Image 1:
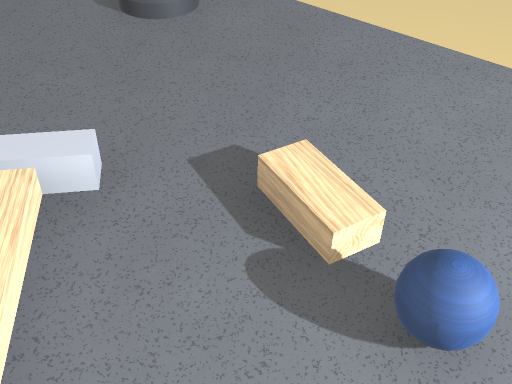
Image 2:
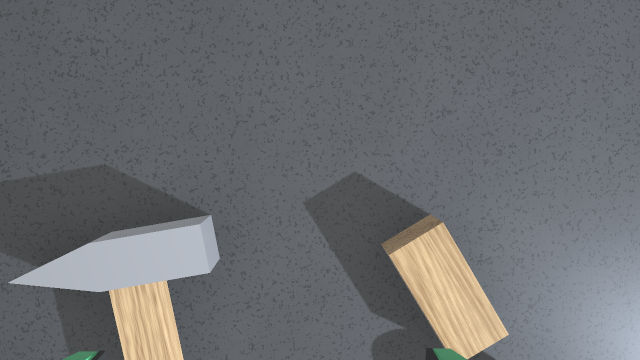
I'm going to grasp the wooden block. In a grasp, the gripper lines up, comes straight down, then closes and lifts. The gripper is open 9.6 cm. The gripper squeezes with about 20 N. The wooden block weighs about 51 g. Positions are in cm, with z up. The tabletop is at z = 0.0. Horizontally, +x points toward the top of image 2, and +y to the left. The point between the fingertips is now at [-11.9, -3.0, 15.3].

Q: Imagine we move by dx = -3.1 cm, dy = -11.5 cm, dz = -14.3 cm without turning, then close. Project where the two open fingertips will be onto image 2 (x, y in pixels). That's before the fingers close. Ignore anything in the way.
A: [389, 285] and [532, 284]

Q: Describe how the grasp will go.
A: It's held firmly, and lifts cleanly.
